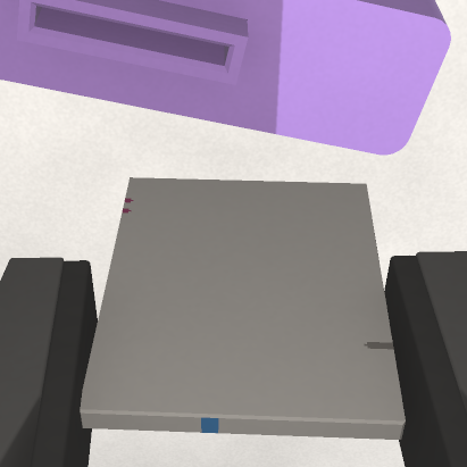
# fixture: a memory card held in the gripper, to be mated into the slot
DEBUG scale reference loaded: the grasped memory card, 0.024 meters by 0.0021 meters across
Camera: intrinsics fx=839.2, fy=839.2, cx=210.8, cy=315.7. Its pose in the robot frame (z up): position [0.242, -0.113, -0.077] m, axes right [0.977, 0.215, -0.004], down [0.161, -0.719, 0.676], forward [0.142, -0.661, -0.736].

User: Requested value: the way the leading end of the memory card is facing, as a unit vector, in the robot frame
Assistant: [0.05, -0.01, -1.00]
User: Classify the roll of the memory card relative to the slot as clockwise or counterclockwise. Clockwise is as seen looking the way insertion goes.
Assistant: counterclockwise
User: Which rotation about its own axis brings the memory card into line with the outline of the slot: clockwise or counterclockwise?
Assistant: clockwise
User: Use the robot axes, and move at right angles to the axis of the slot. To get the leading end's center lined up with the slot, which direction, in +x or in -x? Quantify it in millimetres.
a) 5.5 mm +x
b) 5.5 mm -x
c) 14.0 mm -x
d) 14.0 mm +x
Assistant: c
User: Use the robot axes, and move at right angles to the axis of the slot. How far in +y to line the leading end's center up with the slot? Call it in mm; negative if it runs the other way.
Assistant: -0.6
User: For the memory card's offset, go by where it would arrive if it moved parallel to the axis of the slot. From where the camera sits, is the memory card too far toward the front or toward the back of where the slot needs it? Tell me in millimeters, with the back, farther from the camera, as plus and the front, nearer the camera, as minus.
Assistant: +1.4 mm
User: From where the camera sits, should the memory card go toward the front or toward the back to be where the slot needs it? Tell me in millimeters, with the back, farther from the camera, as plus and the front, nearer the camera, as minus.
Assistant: -1.4 mm
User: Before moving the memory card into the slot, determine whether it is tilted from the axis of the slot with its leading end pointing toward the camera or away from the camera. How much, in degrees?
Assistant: away, 1 degree
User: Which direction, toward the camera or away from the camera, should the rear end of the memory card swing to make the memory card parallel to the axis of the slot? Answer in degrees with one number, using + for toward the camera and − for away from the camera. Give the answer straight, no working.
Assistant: -1
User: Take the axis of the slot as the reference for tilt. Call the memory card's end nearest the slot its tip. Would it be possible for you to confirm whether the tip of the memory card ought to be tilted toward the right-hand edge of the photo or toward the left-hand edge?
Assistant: It ought to be tilted toward the left-hand edge.
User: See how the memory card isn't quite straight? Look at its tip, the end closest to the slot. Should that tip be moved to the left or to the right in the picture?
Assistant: Left
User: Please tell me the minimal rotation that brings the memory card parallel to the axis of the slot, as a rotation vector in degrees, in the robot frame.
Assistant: [0, 3, 0]
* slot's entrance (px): (132, 38)
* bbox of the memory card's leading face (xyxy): [129, 176, 366, 199]
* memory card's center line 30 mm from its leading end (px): (240, 406)
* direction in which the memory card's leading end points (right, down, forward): [0.05, -0.66, 0.75]
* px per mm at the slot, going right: 7.9
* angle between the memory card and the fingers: 4 degrees
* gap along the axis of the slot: 30.0 mm
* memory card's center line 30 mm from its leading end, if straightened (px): (258, 410)
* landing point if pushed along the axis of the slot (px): (240, 56)
